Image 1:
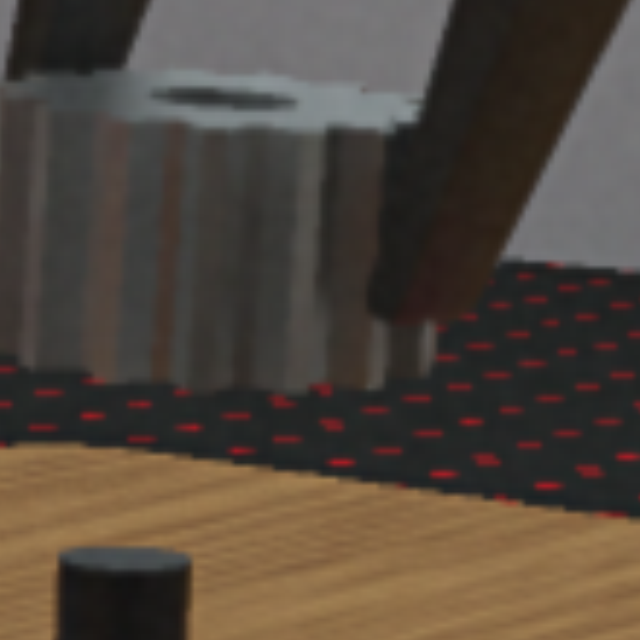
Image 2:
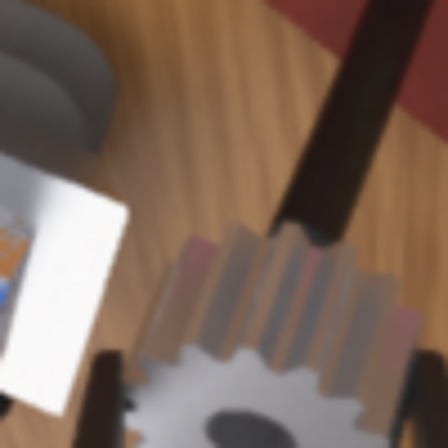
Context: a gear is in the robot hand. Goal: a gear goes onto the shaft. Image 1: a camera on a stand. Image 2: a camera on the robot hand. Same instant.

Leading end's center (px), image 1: (207, 350)
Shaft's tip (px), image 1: (125, 557)
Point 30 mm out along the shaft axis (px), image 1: (147, 54)
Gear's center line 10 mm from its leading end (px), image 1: (217, 184)
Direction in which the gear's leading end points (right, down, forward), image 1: [-0.07, 0.99, 0.09]
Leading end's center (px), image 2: (291, 318)
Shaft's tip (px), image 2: (300, 249)
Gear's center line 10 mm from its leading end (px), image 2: (265, 396)
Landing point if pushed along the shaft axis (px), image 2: (325, 231)
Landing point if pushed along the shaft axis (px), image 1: (198, 556)
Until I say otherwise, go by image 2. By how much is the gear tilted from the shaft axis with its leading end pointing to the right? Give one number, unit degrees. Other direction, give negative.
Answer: -2
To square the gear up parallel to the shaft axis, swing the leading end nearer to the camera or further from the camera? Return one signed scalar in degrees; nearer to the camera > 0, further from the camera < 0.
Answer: 0
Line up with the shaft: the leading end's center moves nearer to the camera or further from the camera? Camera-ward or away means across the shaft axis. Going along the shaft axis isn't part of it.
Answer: Further
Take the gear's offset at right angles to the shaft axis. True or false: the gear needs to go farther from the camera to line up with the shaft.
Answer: True
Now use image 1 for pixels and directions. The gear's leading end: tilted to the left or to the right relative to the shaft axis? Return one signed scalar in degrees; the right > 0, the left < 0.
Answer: -1
